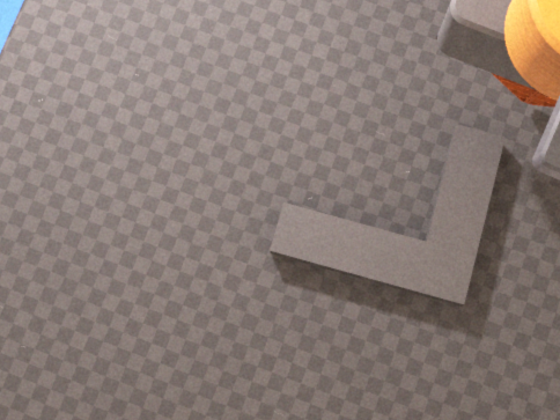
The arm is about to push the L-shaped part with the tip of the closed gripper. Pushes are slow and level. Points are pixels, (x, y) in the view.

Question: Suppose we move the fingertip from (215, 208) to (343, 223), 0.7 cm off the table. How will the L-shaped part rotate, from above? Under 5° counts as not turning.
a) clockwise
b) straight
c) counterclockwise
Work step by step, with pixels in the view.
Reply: In the view, it goes mostly right.
The center of mass is at (408, 229).
The push's line passes through the center of mass.
Pushing right, through the center of mass, slides it with almost no turn.
Answer: b
